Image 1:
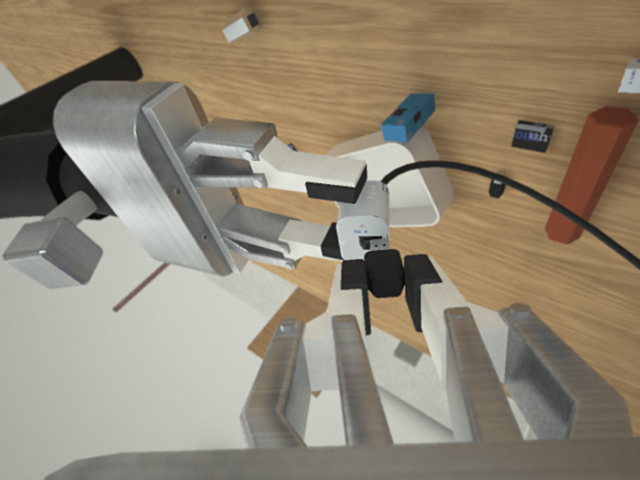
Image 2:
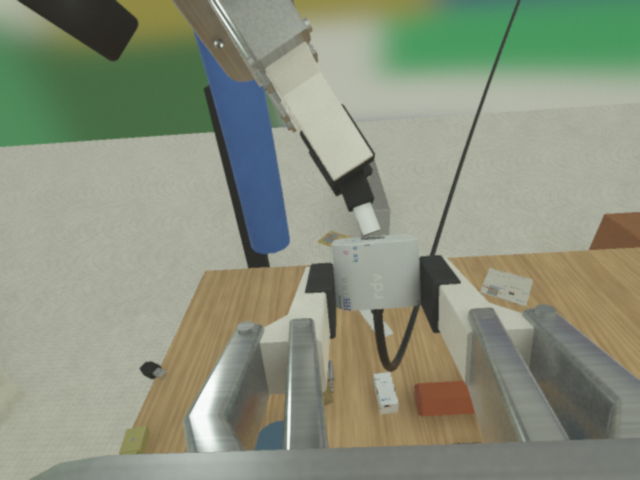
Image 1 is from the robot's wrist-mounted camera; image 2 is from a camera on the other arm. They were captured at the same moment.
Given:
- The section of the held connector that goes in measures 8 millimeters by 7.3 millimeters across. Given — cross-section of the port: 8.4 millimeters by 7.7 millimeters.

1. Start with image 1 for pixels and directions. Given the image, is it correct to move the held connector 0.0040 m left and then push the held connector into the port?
Not yet. Swing the held connector's tail end 7° left and 17° farther from the camera, pivoting on its tip. Then make that move, and slide it straight in.
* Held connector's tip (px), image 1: [379, 245]
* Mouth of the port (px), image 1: [370, 243]
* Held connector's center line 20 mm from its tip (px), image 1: [384, 271]
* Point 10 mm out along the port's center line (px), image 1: [369, 260]
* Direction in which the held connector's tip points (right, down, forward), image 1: [0.04, -0.52, 0.85]
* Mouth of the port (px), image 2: [372, 238]
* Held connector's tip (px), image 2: [371, 233]
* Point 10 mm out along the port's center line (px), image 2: [371, 213]
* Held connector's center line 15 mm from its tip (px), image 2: [358, 199]
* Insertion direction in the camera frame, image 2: [0.08, 0.99, 0.12]
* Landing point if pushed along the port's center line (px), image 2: [372, 237]
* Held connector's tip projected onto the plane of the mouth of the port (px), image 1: [379, 243]
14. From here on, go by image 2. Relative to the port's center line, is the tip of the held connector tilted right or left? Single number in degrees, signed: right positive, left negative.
17
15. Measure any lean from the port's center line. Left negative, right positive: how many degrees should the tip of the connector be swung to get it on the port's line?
-17°
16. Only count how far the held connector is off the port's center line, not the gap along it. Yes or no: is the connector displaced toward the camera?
No
